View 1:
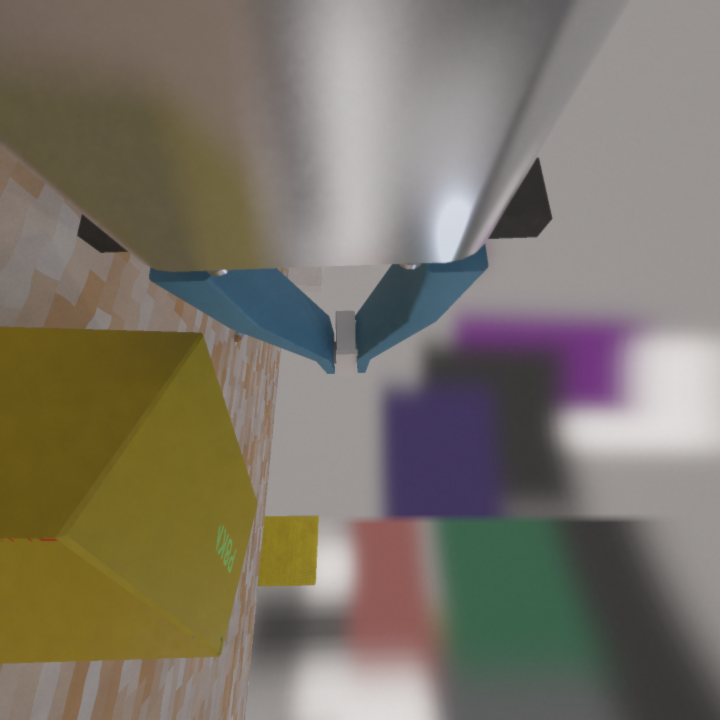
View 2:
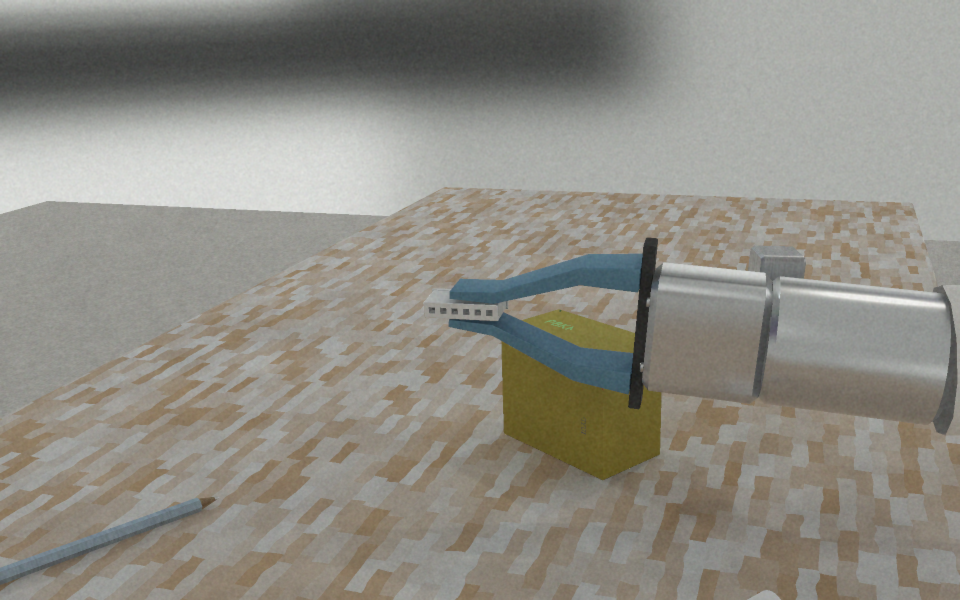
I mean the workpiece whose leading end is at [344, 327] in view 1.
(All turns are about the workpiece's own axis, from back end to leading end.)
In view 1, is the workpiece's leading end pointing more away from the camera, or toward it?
away
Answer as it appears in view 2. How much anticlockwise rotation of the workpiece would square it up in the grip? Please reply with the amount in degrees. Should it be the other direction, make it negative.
-4.4
